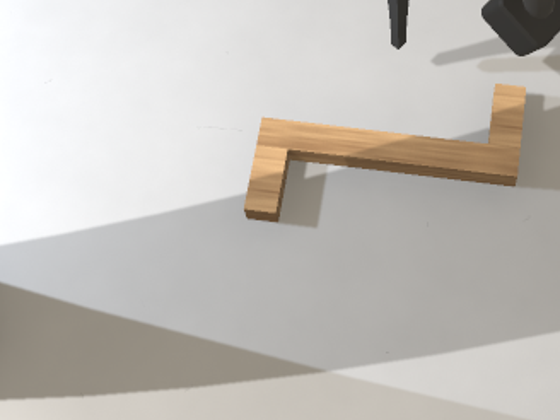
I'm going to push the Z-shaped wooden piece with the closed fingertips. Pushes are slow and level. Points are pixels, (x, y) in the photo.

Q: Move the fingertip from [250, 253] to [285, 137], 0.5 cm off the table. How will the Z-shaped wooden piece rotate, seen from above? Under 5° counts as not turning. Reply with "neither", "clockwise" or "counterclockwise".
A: clockwise
